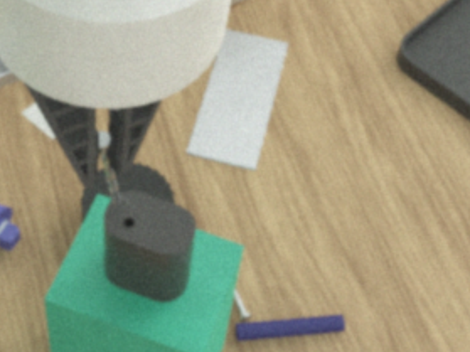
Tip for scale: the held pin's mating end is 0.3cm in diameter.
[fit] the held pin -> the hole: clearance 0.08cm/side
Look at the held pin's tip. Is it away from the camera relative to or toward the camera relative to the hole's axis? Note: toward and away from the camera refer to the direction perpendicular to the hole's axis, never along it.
Away
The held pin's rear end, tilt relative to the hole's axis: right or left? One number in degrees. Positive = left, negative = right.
7
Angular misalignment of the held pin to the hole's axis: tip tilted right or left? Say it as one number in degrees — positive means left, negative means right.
-7
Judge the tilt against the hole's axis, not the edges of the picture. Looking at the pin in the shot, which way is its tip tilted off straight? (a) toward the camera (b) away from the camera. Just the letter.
b
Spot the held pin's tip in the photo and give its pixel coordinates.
(118, 207)
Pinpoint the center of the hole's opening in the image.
(128, 222)
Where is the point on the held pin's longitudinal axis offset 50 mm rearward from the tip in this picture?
(100, 140)
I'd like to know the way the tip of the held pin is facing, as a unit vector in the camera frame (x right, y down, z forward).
[0.07, 0.55, 0.83]
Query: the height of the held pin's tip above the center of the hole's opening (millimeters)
0.2 mm
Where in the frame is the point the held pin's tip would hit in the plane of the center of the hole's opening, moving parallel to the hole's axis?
(118, 207)
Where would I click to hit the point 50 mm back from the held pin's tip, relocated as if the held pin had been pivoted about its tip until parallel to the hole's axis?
(119, 129)
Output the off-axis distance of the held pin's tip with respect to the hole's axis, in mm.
7.9 mm
